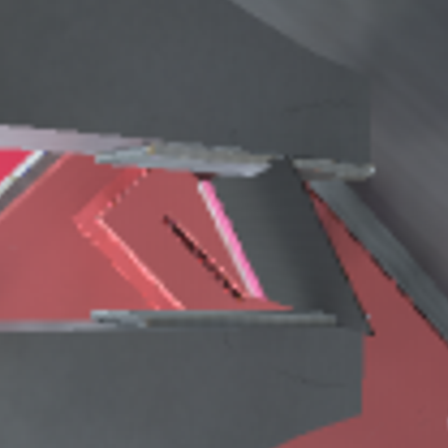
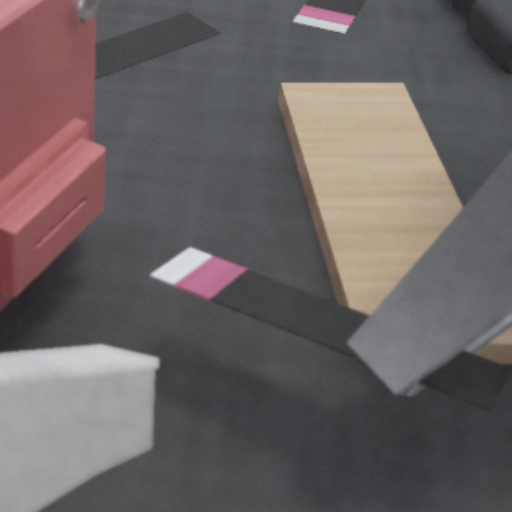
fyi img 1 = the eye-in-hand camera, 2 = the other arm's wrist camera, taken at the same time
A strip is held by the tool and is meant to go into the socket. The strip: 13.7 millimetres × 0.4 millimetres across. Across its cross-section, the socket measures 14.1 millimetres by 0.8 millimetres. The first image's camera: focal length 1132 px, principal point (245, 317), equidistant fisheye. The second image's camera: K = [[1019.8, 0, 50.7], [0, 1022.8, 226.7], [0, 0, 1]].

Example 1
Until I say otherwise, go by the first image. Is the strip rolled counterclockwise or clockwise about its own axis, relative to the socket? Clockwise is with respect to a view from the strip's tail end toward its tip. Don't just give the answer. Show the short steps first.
Across its tip, its midline runs from (199, 184) to (251, 292)
Matched to the socket, that would run from (184, 194) to (265, 282)
So it's rolled about 17° clockwise
=> Clockwise

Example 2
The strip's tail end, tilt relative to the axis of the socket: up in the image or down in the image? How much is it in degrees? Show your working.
Tip at (225, 238)
50 mm back along its center line: (330, 246)
If it were straight, that would be at (349, 229)
The difference has a component of 17.5 px down in the image
At about 14.68 px/mm, that's 17.5 / 14.68 = 1.2 mm
Its tail end leans asin(1.2 / 50) = 1° that way, so its tip points up in the image
=> Down, 1 deg

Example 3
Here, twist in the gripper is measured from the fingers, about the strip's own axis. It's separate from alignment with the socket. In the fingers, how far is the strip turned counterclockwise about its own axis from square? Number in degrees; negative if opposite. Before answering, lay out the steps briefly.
Across its tip, its midline runs from (199, 184) to (251, 292)
Square in the fingers, that would run from (227, 178) to (223, 298)
So it's rolled about 28° counterclockwise
=> +28

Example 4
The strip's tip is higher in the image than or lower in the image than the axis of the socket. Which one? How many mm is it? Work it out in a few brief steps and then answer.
Tip at (225, 238), socket at (204, 258)
Gap along the axis ≈ 18.8 mm
Pushed straight in, it lands at (200, 240)
Its miss has a component of 17.7 px up in the image
Scale that way ≈ 7.82 px/mm
Offset = 17.7 / 7.82 = 2.3 mm
=> Higher, 2.3 mm

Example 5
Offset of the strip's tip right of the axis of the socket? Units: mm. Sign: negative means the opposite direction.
-0.6

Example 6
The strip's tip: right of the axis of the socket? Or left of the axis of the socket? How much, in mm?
Left, 0.6 mm

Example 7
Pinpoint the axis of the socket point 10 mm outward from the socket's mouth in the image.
(217, 258)

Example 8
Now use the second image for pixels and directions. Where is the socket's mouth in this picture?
(62, 221)

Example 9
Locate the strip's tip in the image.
(170, 261)

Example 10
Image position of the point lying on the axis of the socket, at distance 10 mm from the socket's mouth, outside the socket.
(115, 243)

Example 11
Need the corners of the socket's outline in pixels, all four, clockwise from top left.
(37, 243), (85, 196), (85, 200), (37, 247)

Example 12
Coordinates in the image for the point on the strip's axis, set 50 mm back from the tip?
(501, 388)

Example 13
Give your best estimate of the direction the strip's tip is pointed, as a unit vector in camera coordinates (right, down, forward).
[-0.83, -0.32, 0.46]

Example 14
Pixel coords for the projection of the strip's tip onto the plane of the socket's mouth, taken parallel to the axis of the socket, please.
(69, 219)
